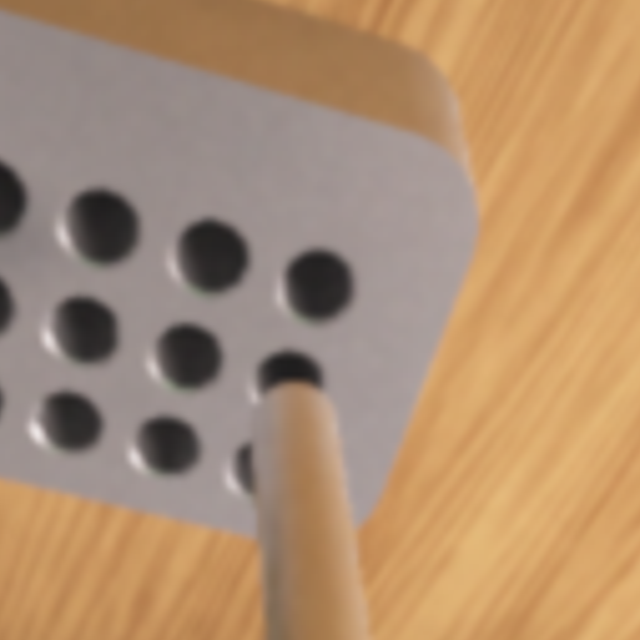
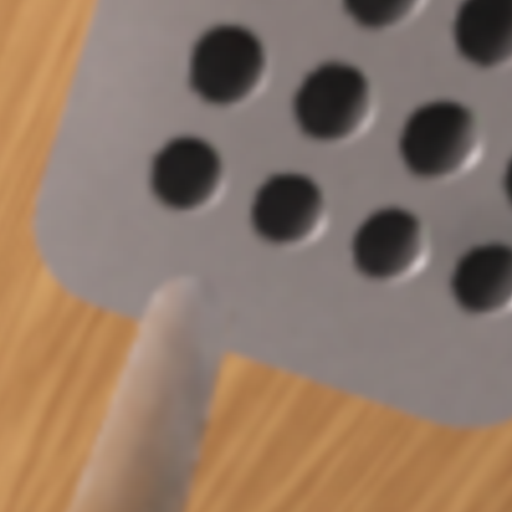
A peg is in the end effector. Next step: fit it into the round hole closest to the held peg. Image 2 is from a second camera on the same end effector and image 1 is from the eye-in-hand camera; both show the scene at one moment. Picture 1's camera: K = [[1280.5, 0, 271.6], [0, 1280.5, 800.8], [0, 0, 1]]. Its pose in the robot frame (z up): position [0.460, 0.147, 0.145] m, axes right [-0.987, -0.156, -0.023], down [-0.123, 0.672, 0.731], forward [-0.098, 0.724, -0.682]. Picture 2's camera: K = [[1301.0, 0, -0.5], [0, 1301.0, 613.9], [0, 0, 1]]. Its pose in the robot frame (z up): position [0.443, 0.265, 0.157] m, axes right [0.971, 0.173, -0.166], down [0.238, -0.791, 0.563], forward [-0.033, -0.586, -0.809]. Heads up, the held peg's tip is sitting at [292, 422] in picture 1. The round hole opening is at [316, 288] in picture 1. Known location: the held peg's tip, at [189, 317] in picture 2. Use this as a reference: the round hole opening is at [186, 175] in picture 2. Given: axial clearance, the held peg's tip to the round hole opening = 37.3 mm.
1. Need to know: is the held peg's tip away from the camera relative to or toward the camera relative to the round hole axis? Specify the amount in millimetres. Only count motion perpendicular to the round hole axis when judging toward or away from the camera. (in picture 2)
away, 3.4 mm
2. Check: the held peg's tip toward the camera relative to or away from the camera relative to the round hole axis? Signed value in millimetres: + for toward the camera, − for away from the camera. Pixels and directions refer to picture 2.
-3.4
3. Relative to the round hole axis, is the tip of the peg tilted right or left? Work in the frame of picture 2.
right
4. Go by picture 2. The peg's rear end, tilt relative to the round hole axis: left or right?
left
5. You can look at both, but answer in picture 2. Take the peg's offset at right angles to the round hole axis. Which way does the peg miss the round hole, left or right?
right
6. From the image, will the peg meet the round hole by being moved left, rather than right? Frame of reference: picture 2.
Yes
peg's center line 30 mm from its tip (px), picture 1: [313, 608]
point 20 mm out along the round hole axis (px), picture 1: [316, 369]
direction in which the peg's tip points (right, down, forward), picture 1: [-0.05, -0.73, 0.69]
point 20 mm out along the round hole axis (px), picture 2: [177, 227]
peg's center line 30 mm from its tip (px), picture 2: [147, 451]
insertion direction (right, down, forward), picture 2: [0.17, -0.56, 0.81]
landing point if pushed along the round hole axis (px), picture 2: [203, 205]
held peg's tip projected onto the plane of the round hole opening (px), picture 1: [296, 259]
